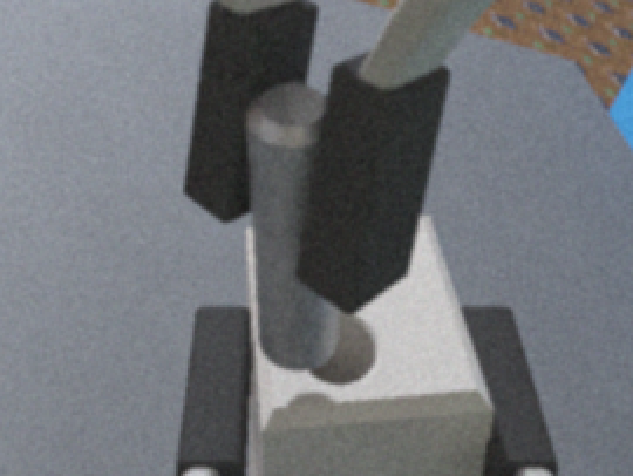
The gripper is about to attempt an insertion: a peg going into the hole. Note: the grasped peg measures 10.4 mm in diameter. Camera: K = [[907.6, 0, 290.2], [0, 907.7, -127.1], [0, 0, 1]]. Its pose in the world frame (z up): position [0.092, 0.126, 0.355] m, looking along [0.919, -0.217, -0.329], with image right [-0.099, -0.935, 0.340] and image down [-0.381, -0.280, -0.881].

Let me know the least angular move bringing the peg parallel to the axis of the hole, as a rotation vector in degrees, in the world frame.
[2, 1, 0]
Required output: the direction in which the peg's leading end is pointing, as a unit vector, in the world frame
[0.04, -0.36, -0.93]
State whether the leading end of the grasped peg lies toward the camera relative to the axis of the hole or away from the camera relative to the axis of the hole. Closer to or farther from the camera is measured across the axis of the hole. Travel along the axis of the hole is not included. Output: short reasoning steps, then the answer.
Leading end at (298, 342), hole at (337, 346)
Gap along the axis ≈ 4.5 mm
Pushed straight in, it lands at (297, 367)
Its miss has a component of 22.3 px toward the camera
Scale that way ≈ 6.61 px/mm
Offset = 22.3 / 6.61 = 3.4 mm
Answer: toward
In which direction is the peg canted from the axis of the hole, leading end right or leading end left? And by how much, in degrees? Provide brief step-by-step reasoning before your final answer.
Leading end at (298, 342)
30 mm back along its center line: (294, 164)
If it were straight, that would be at (301, 159)
The difference has a component of 6.7 px left
At about 8.58 px/mm, that's 6.7 / 8.58 = 0.8 mm
Its tail end leans asin(0.8 / 30) = 2° that way, so its leading end points right
Answer: right, 2°
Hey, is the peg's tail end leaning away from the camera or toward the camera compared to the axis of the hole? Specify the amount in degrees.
toward, 2°
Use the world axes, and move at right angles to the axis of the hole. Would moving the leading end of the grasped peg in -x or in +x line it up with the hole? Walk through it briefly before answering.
Move right ≈ 5.2 mm, along [-0.15, -0.93, 0.33]
Move away from the camera ≈ 3.4 mm, along [0.99, -0.14, 0.06]
x: 5.2 × -0.15 + 3.4 × 0.99 = 2.6 mm
Answer: +x
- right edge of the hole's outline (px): (376, 348)
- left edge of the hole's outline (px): (298, 344)
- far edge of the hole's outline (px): (337, 313)
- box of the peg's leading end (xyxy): [269, 317, 326, 368]
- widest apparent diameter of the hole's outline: 79 px
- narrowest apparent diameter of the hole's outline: 68 px
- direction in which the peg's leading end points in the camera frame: [0.02, 0.91, 0.42]
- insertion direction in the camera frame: [-0.01, 0.92, 0.39]
